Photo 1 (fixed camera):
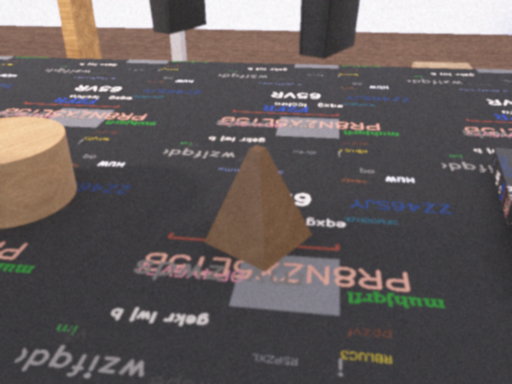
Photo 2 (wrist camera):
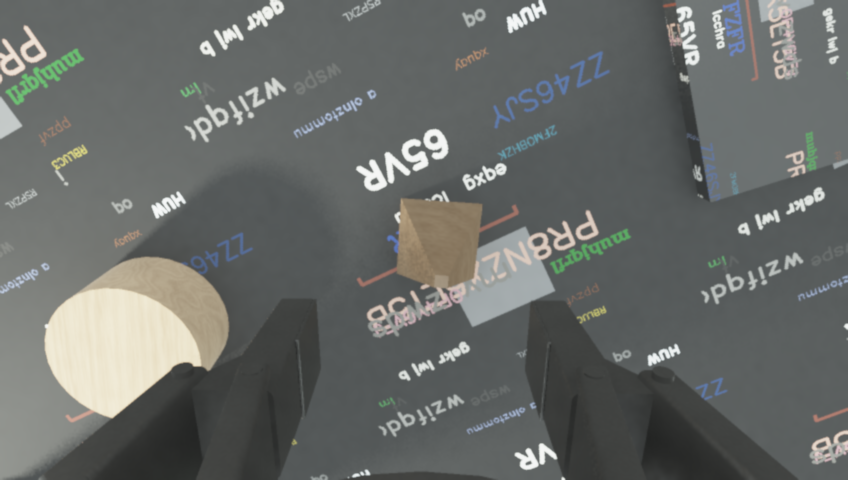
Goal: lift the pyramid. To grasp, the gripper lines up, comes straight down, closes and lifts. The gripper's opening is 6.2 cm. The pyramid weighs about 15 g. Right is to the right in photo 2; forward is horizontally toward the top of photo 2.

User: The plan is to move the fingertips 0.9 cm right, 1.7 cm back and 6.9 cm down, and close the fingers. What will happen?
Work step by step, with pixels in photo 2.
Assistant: Open fingertips: [372, 287] and [516, 289]
Their height above the table: 2.3 cm
Way in: clear.
The fingers overlap it by 2.4 cm from their tips.
Width at the pads: 2.0 cm
Once gripped, the pads press on it about 20° from head-on.
Weight: about 15 g
Center of mass: [439, 250], 0.6 cm horizontally from the middle of where it's gripped
The pads can hold that.
Answer: It's held firmly, and lifts cleanly.

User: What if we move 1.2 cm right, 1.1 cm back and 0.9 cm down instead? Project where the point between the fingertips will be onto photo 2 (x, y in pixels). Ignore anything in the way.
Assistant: [461, 352]

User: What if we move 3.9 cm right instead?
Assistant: [553, 335]

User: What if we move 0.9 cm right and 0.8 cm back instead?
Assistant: [454, 359]

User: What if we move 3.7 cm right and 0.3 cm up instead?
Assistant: [549, 340]

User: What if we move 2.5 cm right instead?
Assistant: [506, 335]

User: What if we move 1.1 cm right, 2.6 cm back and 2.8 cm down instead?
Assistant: [455, 360]

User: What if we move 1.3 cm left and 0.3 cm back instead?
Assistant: [378, 343]
